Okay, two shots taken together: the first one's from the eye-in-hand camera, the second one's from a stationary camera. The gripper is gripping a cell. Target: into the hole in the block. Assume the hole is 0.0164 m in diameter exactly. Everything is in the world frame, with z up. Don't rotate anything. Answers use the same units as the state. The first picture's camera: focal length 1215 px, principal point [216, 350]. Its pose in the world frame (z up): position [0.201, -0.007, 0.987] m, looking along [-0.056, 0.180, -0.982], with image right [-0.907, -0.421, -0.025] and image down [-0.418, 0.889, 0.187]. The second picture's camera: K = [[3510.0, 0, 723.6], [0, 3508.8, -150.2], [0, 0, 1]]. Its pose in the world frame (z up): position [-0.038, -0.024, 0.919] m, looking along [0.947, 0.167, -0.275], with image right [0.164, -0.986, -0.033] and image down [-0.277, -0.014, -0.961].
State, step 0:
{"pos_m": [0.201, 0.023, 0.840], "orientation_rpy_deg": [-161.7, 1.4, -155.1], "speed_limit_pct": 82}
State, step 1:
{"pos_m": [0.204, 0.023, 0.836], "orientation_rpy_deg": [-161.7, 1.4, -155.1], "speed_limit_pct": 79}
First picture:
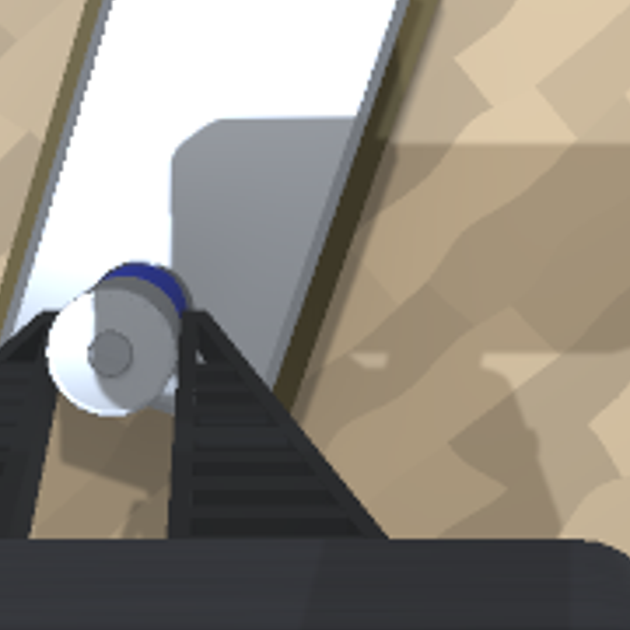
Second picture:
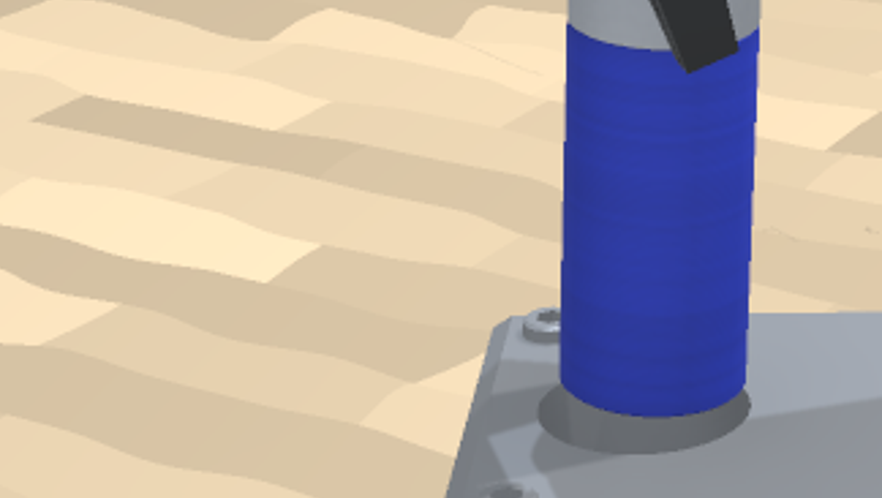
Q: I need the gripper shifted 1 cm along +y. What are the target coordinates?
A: [0.204, 0.033, 0.836]
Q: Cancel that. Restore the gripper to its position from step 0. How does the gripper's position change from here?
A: [-0.003, 0.000, 0.004]
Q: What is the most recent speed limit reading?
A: 79%
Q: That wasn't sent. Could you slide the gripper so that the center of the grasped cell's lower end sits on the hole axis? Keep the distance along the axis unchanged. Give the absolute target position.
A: [0.204, 0.024, 0.836]
